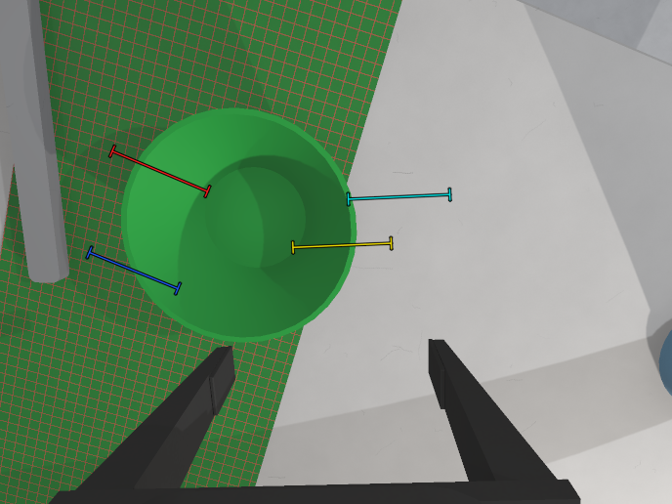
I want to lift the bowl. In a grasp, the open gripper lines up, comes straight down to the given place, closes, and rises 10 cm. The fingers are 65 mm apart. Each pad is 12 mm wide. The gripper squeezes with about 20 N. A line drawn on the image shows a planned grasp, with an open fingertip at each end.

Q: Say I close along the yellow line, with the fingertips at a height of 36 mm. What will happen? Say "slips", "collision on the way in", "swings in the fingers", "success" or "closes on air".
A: swings in the fingers
